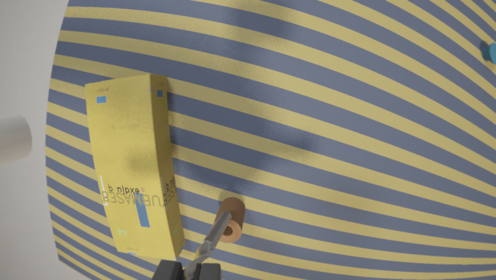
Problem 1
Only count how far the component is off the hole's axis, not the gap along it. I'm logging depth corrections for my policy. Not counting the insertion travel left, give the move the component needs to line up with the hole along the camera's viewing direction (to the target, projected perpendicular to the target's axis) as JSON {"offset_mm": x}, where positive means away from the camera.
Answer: {"offset_mm": 12.8}
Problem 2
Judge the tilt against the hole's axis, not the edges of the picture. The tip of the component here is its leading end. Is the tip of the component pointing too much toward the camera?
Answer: No
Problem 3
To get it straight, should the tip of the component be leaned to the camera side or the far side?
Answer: Lean it 4° to the camera side.
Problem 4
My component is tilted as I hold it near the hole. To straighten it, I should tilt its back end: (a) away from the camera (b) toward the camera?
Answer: a
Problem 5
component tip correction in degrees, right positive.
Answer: -6
